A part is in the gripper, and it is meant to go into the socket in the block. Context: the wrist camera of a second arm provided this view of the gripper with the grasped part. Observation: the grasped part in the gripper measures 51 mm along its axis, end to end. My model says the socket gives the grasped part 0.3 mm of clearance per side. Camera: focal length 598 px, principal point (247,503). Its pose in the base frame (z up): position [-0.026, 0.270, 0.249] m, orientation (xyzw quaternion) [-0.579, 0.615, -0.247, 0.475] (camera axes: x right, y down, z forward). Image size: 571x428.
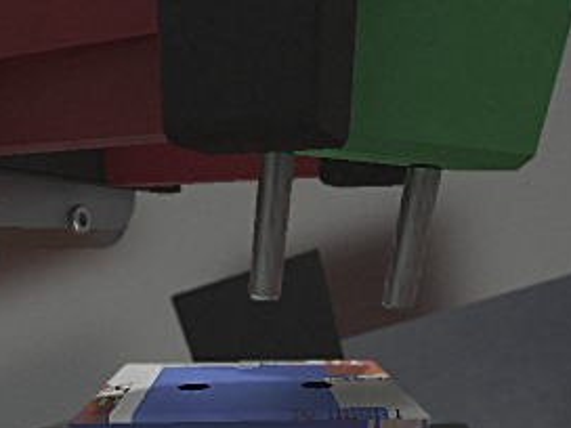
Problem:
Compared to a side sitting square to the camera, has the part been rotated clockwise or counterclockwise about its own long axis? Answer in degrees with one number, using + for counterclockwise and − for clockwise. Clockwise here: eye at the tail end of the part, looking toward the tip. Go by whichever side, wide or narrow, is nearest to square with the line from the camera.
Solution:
+14
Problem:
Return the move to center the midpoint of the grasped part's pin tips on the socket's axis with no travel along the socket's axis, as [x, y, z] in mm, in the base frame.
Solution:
[2.8, 10.7, 2.8]
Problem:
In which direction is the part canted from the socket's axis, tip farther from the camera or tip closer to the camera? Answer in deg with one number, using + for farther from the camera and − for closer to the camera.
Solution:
+4
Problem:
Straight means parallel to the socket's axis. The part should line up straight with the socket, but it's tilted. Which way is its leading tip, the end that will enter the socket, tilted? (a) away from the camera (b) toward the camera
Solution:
a
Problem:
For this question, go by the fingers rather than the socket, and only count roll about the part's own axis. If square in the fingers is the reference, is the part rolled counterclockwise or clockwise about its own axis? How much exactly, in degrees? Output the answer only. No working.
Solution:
31° counterclockwise
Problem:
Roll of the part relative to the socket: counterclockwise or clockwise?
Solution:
counterclockwise
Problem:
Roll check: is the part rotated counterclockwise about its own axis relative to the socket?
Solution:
yes
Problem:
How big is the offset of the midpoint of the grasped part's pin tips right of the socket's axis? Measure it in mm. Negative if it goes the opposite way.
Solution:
+10.9
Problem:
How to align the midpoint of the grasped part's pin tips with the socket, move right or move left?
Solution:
left
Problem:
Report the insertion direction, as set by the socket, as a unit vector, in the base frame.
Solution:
[-0.08, 0.27, -0.96]
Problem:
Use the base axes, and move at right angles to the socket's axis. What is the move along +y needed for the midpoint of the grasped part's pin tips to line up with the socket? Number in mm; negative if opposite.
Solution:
+10.7
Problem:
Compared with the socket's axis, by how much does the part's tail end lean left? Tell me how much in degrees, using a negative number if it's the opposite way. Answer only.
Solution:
-6
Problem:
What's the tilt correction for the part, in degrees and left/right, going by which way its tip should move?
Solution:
6° right
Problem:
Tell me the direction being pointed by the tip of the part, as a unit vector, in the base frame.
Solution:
[-0.01, 0.38, -0.92]
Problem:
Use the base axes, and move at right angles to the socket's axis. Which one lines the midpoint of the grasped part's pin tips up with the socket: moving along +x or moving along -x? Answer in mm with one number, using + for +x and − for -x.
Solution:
+2.8
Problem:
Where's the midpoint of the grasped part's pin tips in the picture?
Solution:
(331,303)
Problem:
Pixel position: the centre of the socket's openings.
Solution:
(255,386)
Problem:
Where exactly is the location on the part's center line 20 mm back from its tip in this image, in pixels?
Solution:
(356,135)
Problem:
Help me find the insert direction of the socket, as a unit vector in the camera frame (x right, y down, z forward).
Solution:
[0.02, 0.92, 0.40]
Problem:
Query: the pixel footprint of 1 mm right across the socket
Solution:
6.5
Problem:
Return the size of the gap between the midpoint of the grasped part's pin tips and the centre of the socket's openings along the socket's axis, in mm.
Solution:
12.4
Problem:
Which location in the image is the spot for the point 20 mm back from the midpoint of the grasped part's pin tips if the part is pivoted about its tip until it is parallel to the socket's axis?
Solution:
(337,135)
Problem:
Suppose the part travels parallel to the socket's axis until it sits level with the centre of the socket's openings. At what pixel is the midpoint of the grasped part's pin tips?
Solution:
(327,391)
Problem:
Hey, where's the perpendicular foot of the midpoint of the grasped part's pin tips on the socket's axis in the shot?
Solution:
(254,301)
